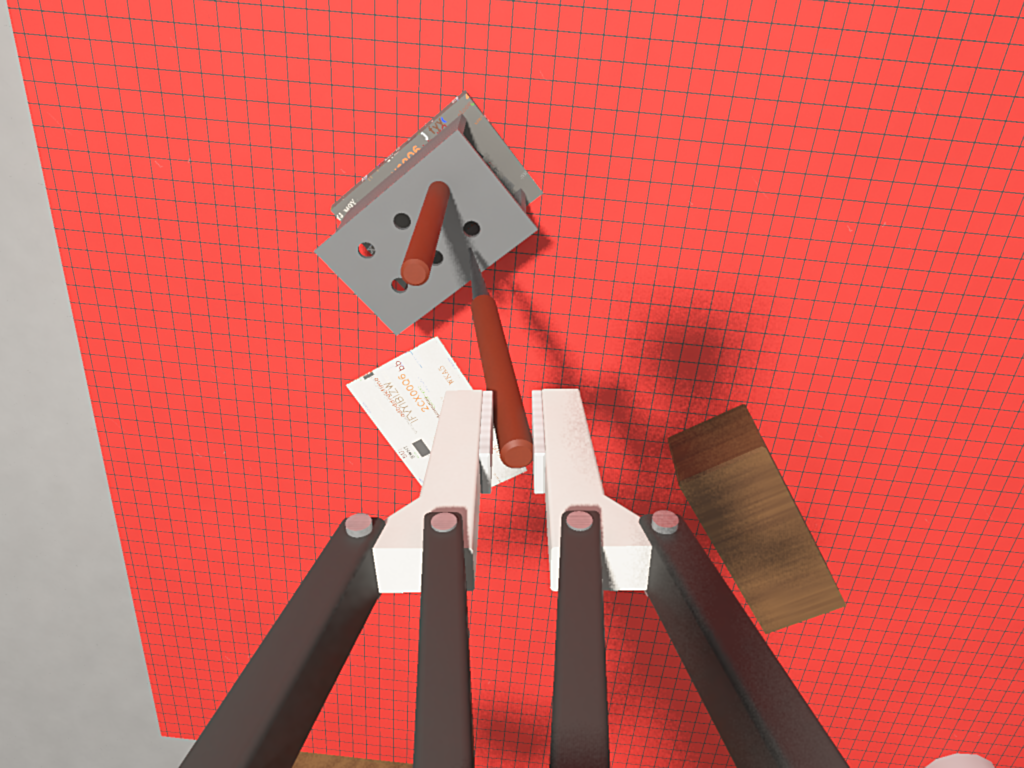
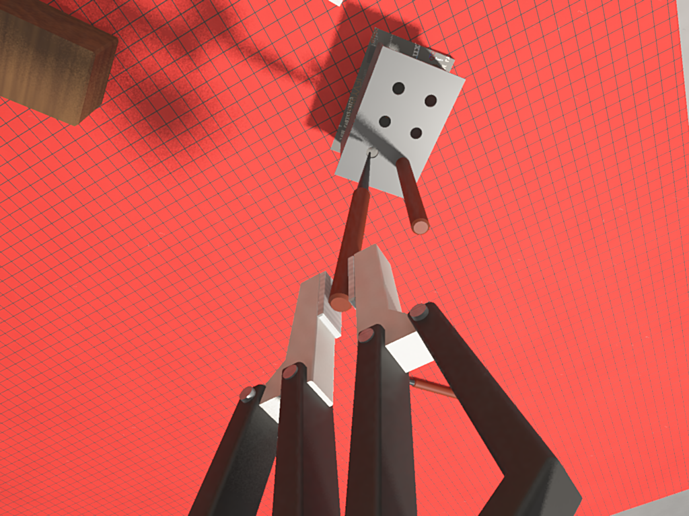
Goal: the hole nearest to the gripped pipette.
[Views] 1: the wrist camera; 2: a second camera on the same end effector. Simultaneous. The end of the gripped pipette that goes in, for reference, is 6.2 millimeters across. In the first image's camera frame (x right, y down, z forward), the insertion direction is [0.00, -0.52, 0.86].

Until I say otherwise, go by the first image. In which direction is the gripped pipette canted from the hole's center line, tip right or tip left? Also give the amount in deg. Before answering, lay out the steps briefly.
Tip at (470,248)
50 mm back along its center line: (483,308)
If it were straight, that would be at (461,307)
The difference has a component of 21.9 px right
At about 3.28 px/mm, that's 21.9 / 3.28 = 6.7 mm
Its tail end leans asin(6.7 / 50) = 8° that way, so its tip points left
Answer: Left, 8°
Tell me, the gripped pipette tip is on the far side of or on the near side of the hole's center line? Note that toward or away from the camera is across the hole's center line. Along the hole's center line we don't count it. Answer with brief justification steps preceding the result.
The first image: tip at (470,248), hole at (471,229)
The second image: tip at (369,153), hole at (372,152)
Let g be the gap along the axis, d the offset away from the first image's camera, and s the offset to the right in the first image
s ≈ 0.5 mm
In the first image it looks 7.0 mm out along the axis: 0.33 g + 0.94 d = 7.0
In the second image it looks 0.0 mm out along the axis: 0.33 g - 0.92 d + 0.21 s = 0.0
Solving: g = 10.3 mm, d = 3.8 mm
Answer: Far side
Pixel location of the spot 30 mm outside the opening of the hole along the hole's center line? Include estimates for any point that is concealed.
(467,259)
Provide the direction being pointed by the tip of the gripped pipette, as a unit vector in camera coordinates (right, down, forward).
[-0.13, -0.52, 0.84]
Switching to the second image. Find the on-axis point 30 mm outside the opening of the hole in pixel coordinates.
(375,172)
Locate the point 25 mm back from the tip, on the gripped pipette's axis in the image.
(365,173)
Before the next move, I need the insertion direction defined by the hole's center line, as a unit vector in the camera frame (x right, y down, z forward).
[0.00, -0.52, 0.86]
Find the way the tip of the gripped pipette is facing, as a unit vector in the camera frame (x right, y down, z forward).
[0.12, -0.57, 0.81]
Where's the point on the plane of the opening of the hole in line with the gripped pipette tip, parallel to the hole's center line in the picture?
(368,146)
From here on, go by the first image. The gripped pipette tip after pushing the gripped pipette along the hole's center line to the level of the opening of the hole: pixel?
(471,239)
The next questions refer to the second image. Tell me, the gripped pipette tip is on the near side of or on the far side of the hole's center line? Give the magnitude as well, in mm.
Near side, 3.6 mm
